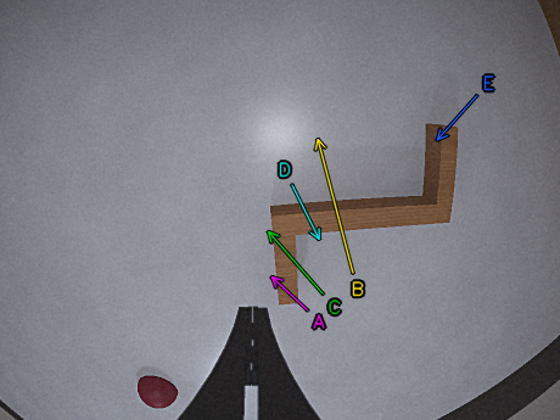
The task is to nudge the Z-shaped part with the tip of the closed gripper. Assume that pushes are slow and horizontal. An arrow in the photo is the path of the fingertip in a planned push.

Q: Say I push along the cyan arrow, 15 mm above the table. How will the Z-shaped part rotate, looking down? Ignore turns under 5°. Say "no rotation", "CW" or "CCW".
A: CCW

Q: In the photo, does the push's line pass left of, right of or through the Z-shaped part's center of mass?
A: Left of it

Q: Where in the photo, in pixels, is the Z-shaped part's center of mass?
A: (366, 213)

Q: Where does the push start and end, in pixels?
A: From (292, 184) to (319, 239)
